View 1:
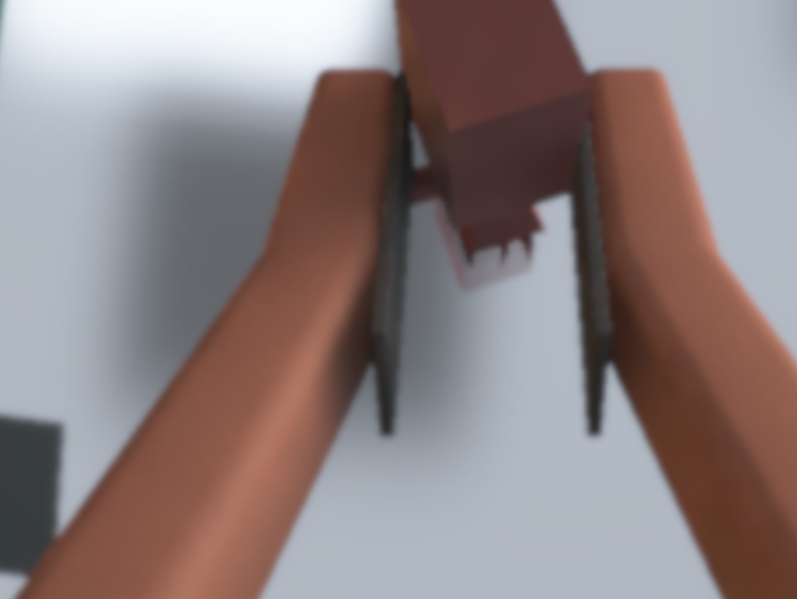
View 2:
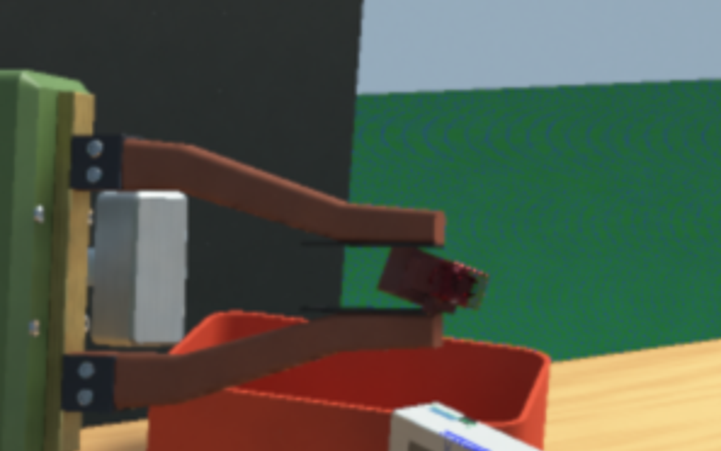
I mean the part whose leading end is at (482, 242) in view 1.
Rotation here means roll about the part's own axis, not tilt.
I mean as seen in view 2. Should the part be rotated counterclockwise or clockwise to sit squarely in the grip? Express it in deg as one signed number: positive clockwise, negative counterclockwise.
-19
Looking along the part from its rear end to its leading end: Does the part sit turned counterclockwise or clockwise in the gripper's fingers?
Counterclockwise
